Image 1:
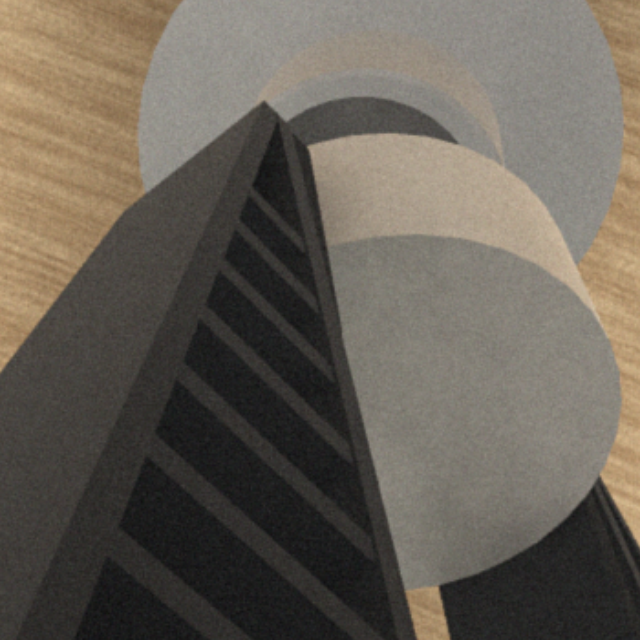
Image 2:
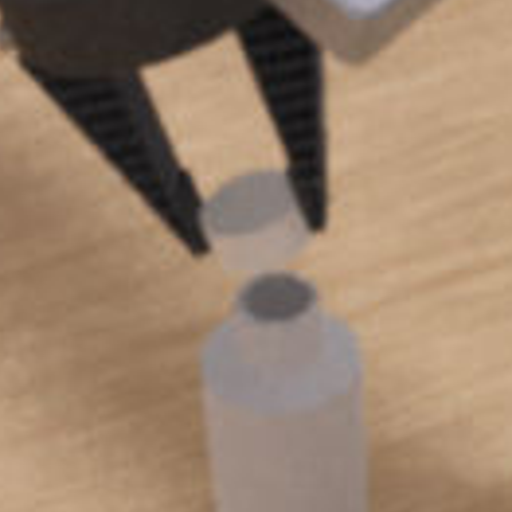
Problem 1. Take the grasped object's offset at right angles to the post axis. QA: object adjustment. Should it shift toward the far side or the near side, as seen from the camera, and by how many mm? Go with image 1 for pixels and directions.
Near side, 0.7 mm
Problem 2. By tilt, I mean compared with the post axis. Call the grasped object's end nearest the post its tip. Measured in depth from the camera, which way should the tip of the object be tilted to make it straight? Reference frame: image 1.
Away from the camera
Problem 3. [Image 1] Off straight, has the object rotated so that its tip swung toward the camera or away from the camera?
Toward the camera
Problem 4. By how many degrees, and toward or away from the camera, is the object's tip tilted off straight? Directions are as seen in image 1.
10.8 degrees, toward the camera.
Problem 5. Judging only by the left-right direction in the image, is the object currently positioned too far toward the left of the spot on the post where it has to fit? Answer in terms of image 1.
No
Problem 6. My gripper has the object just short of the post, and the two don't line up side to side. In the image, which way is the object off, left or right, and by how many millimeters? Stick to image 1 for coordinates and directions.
Right, 1.9 mm
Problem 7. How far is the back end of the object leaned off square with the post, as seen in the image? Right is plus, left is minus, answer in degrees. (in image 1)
10.9°
